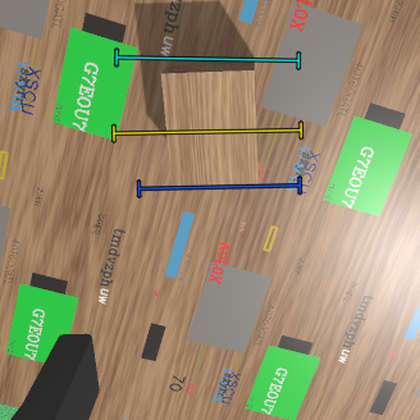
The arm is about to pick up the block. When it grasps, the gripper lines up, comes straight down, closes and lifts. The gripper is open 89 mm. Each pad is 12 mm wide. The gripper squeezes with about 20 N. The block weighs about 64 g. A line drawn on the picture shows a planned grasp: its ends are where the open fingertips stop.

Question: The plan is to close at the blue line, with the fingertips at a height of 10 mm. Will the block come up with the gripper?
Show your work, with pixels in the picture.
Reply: Open fingertips: [139, 188] and [299, 185]
Way in: clear.
Between the pads: nothing. They close 7 mm to the side of it.
Answer: No
